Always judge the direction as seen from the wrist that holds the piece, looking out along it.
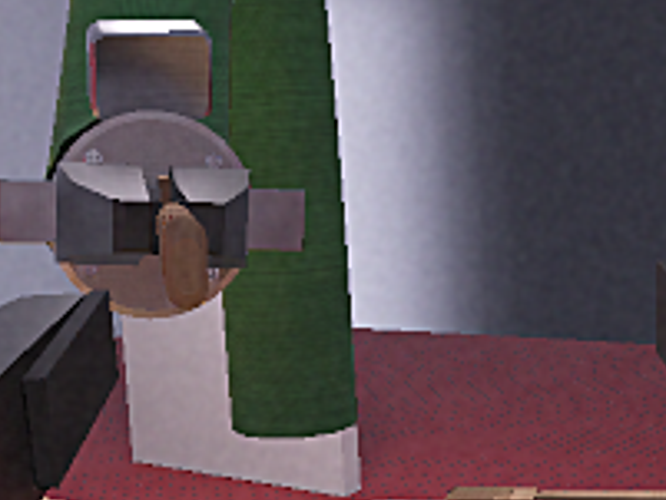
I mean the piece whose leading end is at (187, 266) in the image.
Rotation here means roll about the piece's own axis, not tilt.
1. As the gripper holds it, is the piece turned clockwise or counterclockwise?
Clockwise

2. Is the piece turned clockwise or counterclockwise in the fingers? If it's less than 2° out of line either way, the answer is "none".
Clockwise
